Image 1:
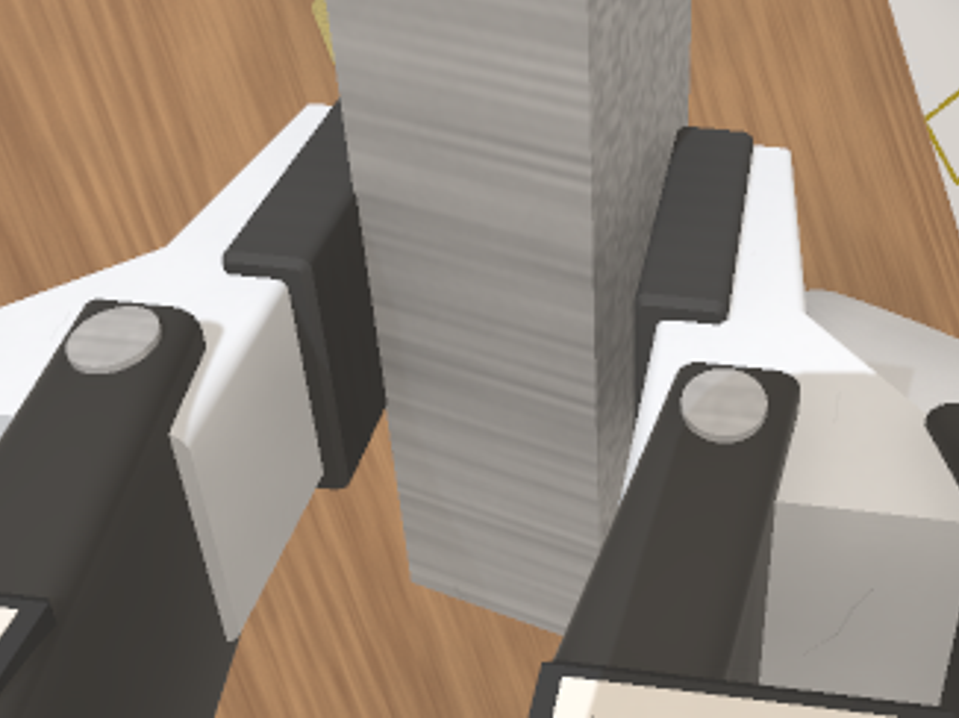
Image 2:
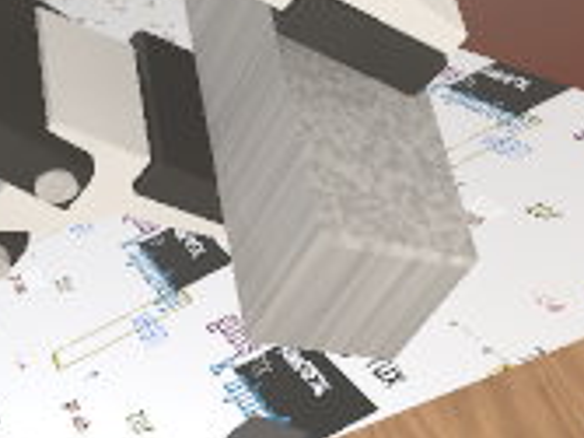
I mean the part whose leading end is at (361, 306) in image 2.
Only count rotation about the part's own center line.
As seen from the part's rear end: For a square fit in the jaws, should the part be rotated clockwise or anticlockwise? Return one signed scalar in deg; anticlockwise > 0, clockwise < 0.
13
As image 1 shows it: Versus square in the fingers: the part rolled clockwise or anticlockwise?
clockwise
